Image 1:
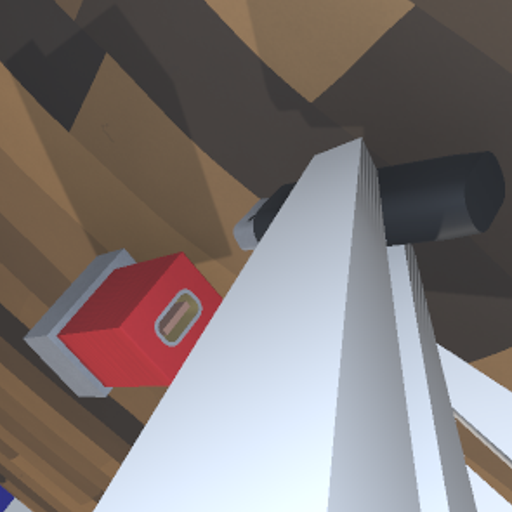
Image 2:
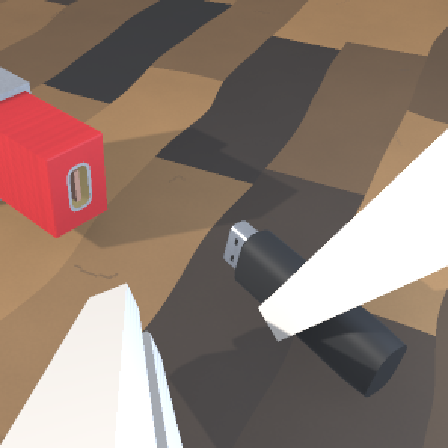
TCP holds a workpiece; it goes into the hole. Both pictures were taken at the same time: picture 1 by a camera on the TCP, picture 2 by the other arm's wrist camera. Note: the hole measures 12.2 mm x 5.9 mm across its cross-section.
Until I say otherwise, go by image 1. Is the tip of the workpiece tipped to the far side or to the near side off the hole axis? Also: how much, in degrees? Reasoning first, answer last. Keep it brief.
Tip at [253, 224]
30 mm back along its center line: [387, 205]
If it were straight, that would be at [368, 192]
The difference has a component of 18.1 px to the far side
At about 4.16 px/mm, that's 18.1 / 4.16 = 4.4 mm
Its back end leans asin(4.4 / 30) = 8° that way, so its tip points to the near side
Answer: Near side, 8°

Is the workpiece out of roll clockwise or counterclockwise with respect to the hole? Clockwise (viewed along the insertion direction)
Clockwise

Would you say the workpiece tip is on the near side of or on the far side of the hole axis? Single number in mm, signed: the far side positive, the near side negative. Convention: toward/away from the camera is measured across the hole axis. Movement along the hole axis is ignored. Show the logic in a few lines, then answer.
Image 1: tip at [253, 224], hole at [178, 317]
Image 2: tip at [234, 240], hole at [79, 187]
Let g be the gap along the axis, d the offset away from image 1's camera, and s the offset downward in image 1
s ≈ -15.3 mm
In image 1 it looks 16.3 mm out along the axis: 0.54 g + 0.84 d + 0.06 s = 16.3
In image 2 it looks 38.9 mm out along the axis: 0.75 g + 0.18 d - 0.63 s = 38.9
Solving: g = 40.3 mm, d = -5.4 mm
Answer: -5.4

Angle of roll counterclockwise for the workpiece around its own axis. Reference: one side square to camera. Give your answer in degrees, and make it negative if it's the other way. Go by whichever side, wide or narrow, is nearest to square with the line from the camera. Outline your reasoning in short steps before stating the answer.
Across its tip, its midline runs from [246, 212] to [259, 236]
Square to the camera, that would run from [251, 210] to [255, 238]
So it's rolled about 29° counterclockwise
Answer: 29

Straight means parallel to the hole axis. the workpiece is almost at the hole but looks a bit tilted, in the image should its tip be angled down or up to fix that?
its tip should be angled down.
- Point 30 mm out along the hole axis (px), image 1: [260, 305]
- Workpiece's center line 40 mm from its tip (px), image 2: [356, 346]
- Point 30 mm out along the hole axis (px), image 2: [160, 238]
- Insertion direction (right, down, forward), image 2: [-0.71, -0.47, 0.53]
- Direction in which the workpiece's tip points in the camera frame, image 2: [-0.59, -0.59, 0.56]
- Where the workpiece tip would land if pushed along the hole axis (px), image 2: [124, 175]
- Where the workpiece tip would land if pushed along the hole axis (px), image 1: [143, 254]
